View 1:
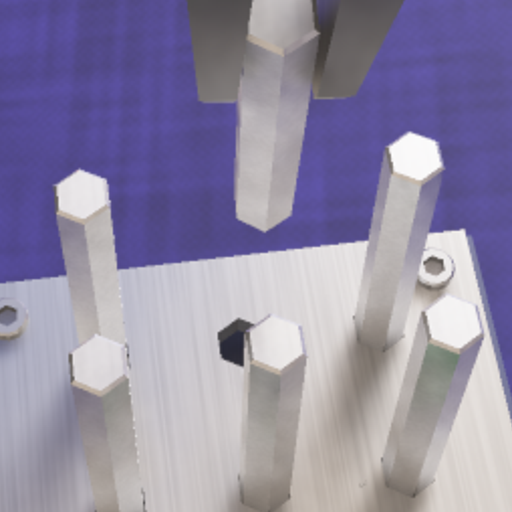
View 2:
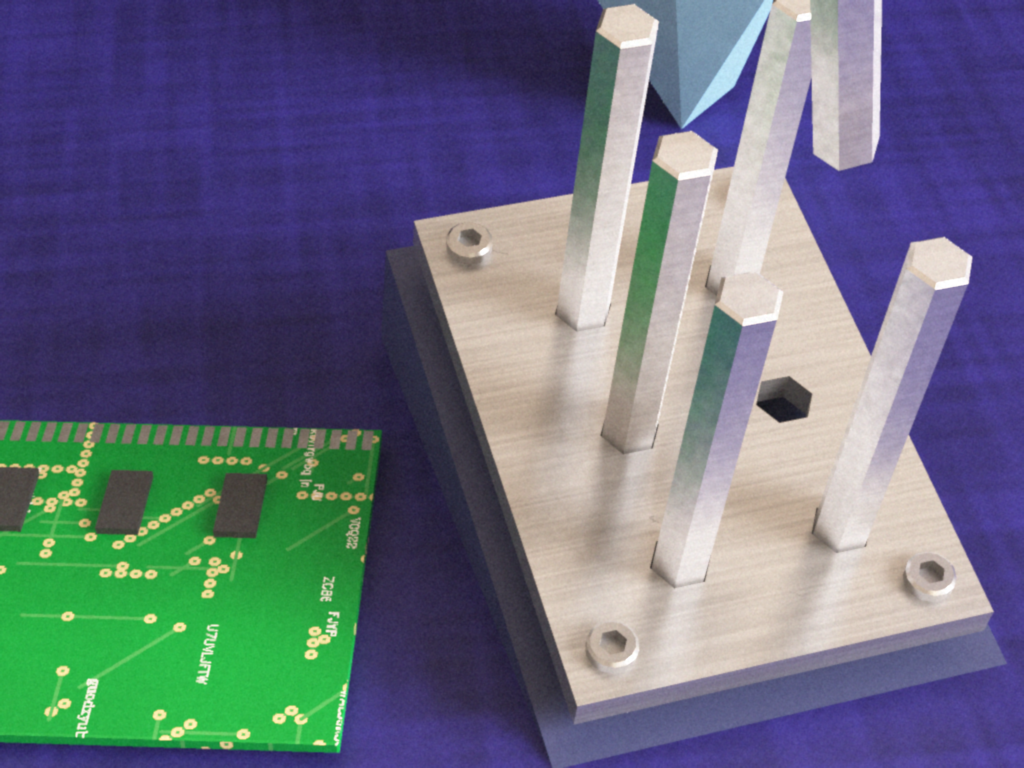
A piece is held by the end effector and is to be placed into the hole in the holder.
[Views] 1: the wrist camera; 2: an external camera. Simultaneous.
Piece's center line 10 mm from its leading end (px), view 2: x=846, y=77
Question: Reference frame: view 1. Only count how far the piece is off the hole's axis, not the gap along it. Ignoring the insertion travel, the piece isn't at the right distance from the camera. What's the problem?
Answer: It's too close to the camera.
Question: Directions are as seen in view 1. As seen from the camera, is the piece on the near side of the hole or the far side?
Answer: near
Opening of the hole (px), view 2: x=784, y=399
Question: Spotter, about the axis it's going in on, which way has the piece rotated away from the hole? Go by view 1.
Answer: Clockwise
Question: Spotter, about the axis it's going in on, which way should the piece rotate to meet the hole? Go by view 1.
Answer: Counterclockwise
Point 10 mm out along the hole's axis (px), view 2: x=800, y=347
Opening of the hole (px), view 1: x=242, y=343
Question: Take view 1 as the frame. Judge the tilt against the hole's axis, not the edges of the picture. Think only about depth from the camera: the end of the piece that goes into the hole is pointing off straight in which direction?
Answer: Away from the camera
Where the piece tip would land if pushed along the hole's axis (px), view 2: x=768, y=411
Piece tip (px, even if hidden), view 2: x=846, y=147
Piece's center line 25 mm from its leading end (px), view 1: x=269, y=131
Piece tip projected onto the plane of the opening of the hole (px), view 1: x=253, y=359
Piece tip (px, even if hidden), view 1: x=262, y=202
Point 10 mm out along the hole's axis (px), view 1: x=243, y=312
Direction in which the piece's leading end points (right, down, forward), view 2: [0.14, 0.57, 0.81]
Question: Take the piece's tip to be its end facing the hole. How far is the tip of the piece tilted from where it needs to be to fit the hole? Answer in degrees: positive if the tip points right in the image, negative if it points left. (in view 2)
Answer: +11°
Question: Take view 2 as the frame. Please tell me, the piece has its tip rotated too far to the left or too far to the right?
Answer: Too far to the right.
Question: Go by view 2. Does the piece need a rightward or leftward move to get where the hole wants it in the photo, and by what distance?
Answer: Rightward, 1.3 mm
